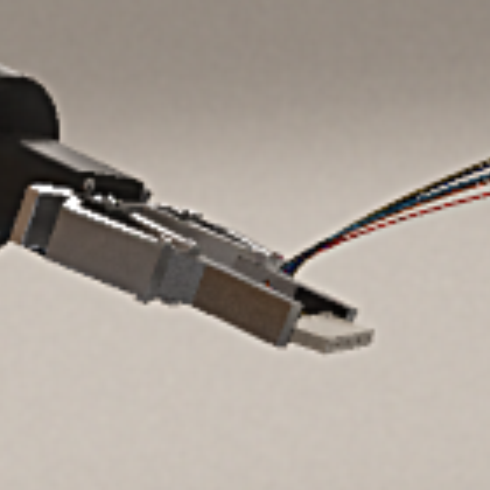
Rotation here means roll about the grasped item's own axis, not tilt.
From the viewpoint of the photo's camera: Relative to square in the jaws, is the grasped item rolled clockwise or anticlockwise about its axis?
anticlockwise

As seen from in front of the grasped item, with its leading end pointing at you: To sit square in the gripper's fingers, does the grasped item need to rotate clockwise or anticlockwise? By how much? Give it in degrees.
clockwise, 9°
